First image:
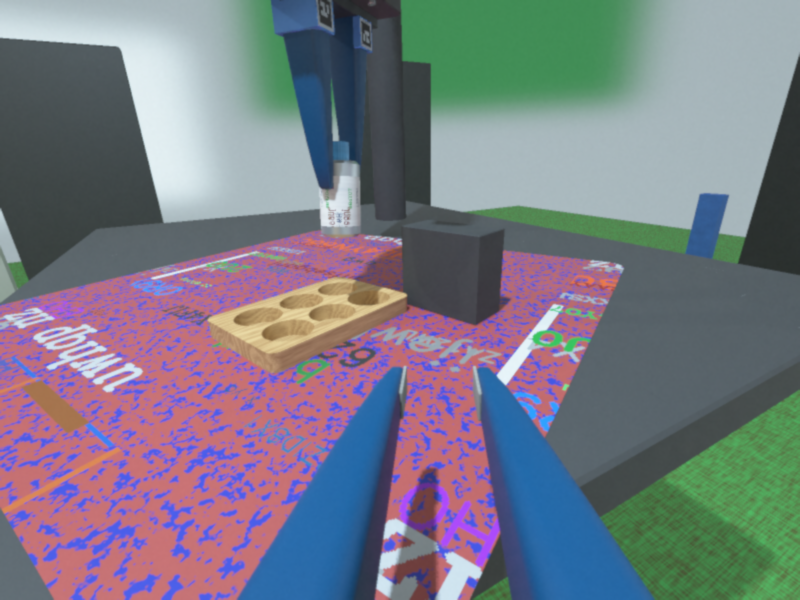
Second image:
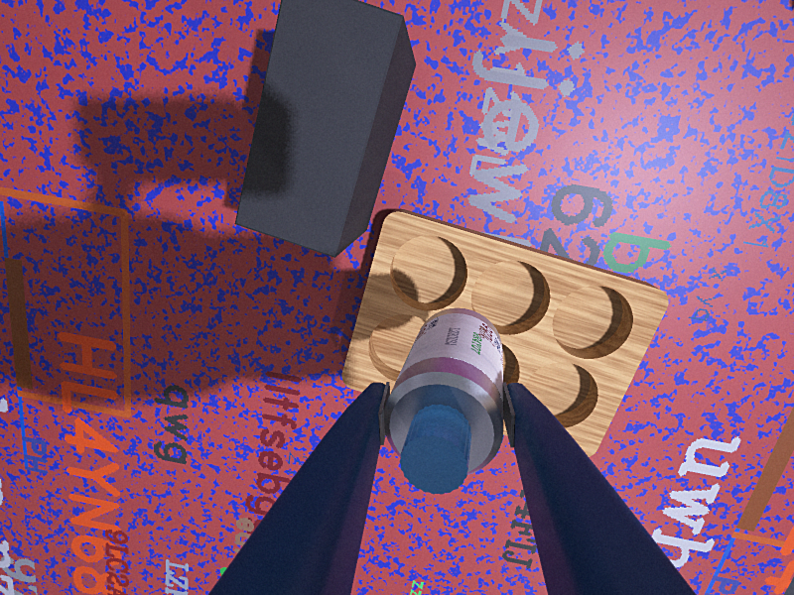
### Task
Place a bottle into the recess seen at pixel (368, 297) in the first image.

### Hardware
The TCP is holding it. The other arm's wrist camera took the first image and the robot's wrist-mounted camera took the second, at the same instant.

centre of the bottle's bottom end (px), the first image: (341, 235)
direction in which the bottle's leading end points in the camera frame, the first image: [-0.01, 0.97, 0.25]
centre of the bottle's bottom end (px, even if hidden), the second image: (459, 346)
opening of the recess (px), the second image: (428, 274)
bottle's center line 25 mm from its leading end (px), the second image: (451, 381)
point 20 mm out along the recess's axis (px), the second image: (426, 286)
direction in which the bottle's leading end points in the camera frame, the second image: [0.21, -0.30, 0.93]
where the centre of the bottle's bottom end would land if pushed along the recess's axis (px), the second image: (455, 302)
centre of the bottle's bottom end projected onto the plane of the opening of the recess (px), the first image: (346, 300)
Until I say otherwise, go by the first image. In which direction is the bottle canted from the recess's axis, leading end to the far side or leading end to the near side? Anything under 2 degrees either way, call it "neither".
near side
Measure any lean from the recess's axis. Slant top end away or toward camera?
toward
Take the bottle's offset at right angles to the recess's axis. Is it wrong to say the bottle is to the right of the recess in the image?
Yes
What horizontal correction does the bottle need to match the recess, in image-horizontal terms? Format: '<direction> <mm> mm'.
right 16.5 mm
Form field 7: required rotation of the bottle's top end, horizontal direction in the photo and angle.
Left, 2.8°
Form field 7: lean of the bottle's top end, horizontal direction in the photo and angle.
Right, 2.8°
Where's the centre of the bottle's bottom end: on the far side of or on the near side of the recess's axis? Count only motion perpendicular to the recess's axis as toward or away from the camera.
near side
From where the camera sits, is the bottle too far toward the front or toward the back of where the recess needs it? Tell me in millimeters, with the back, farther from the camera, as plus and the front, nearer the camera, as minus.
-3.1 mm
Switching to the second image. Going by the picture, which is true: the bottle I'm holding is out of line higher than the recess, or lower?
lower
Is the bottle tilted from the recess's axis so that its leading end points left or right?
right
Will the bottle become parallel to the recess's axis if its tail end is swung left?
no
